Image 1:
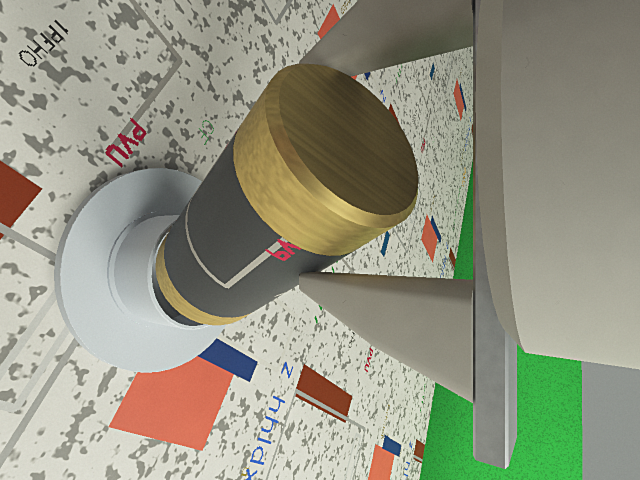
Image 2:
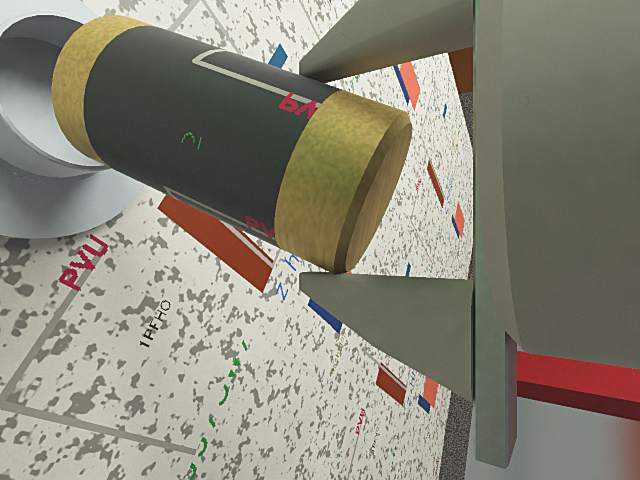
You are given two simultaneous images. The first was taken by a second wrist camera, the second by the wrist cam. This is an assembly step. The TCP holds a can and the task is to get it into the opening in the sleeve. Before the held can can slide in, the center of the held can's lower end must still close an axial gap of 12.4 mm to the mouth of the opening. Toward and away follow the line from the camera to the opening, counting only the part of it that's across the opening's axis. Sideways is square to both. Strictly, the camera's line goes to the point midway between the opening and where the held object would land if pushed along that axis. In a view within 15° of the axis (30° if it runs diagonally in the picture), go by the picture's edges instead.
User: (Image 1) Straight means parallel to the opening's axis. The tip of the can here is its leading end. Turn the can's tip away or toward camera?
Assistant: toward
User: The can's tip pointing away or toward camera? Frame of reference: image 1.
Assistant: away
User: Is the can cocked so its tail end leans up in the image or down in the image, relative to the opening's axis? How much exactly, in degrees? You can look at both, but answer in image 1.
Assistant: 21.4° up
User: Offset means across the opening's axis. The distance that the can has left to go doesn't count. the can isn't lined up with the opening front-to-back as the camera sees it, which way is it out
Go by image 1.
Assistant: forward, toward the camera
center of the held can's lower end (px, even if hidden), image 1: (213, 271)
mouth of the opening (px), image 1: (201, 271)
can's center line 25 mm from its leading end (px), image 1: (239, 246)
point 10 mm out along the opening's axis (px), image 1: (217, 272)
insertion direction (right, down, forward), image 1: [-0.83, 0.00, 0.55]
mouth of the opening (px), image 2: (81, 94)
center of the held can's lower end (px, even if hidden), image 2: (117, 92)
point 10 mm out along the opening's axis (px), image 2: (97, 86)
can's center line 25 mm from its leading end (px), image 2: (182, 119)
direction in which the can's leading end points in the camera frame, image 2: [-0.88, -0.40, 0.25]
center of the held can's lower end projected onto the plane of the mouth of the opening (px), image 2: (96, 101)
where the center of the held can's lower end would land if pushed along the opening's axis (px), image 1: (192, 269)
